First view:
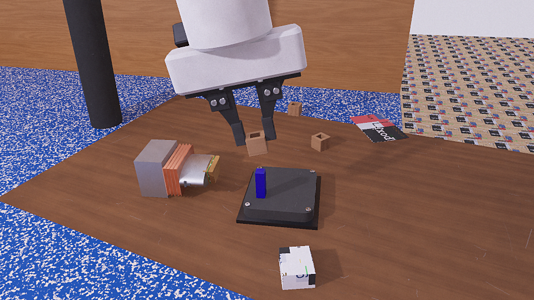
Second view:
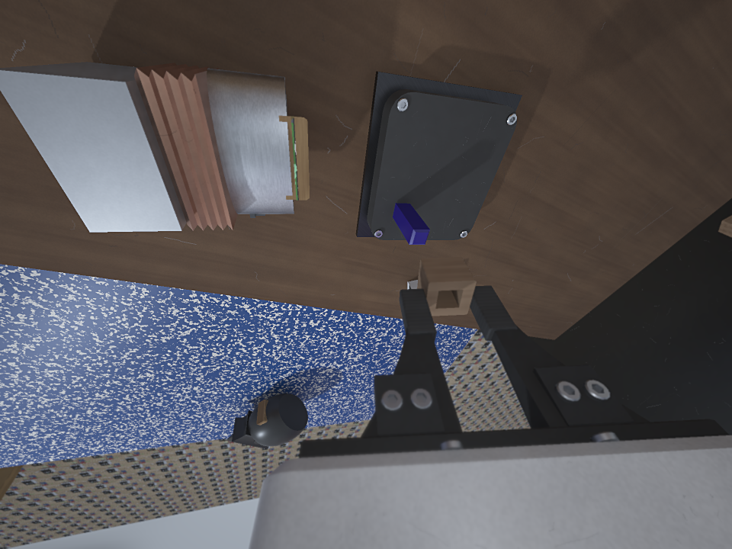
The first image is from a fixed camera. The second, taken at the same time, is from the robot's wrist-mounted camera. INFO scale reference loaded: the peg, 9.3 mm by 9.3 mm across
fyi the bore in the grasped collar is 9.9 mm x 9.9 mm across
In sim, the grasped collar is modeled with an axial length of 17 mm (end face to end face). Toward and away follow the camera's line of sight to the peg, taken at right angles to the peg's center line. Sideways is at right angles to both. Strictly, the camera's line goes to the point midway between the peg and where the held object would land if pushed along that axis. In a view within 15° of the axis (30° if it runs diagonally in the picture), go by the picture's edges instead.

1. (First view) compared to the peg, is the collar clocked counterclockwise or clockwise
counterclockwise

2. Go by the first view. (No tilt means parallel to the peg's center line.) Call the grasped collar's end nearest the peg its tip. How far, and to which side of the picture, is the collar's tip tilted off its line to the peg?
10° to the right

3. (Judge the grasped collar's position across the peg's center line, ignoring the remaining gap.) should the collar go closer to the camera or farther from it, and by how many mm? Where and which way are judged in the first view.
farther from the camera, 4 mm

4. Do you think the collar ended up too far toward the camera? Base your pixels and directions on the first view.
Yes

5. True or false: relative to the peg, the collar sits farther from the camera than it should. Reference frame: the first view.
False

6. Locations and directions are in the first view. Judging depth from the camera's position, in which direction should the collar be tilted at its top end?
Toward the camera's position

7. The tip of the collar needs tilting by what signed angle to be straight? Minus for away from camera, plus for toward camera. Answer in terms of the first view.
-4°
